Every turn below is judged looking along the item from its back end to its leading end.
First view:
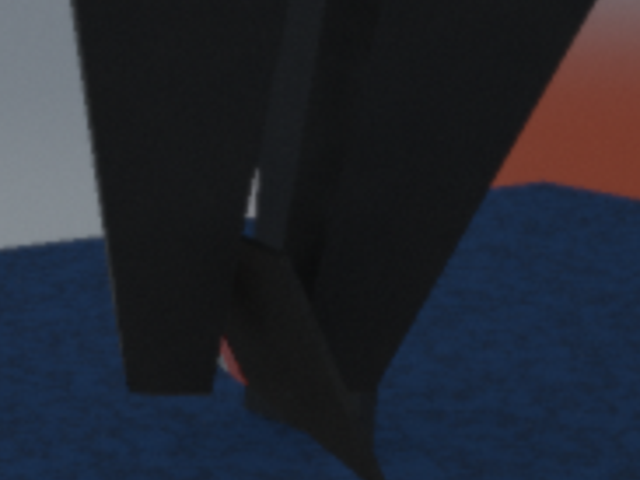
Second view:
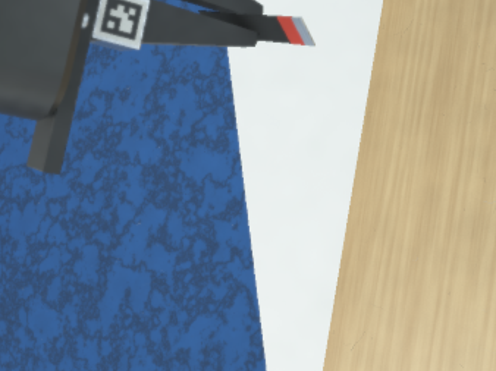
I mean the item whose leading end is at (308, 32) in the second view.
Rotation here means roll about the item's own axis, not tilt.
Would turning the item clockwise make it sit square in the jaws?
yes
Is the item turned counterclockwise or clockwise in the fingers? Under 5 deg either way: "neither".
counterclockwise
